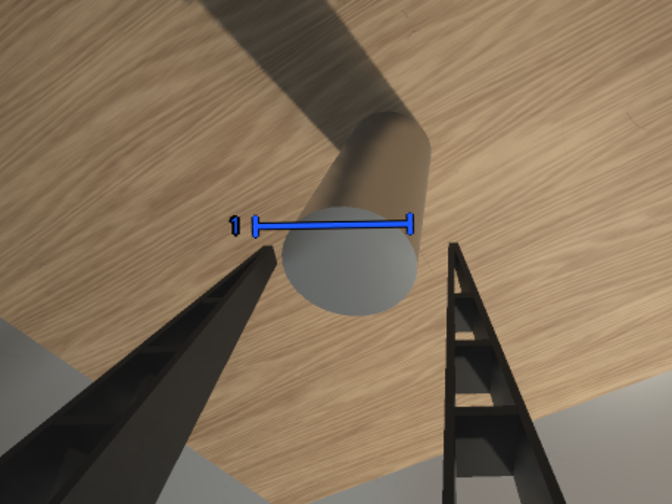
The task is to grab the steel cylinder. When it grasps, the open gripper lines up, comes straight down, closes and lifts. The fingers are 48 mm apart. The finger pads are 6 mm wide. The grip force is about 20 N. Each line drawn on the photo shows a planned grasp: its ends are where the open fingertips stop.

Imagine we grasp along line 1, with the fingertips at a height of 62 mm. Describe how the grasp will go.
A finger hits the steel cylinder on the way in.
